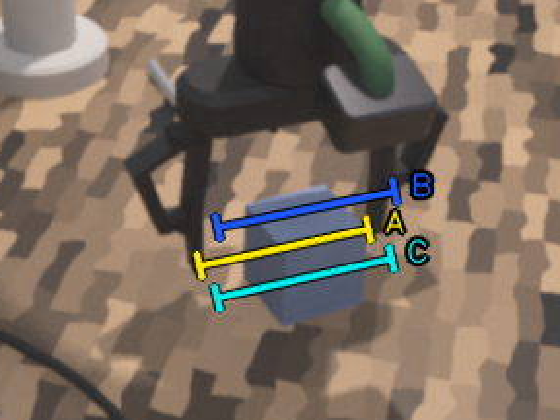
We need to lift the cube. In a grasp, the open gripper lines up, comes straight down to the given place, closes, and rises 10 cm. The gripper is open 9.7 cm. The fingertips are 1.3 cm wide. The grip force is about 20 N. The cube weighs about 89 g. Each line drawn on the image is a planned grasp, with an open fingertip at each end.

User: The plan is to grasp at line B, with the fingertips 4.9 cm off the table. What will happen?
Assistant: The fingers miss it, and close on air.
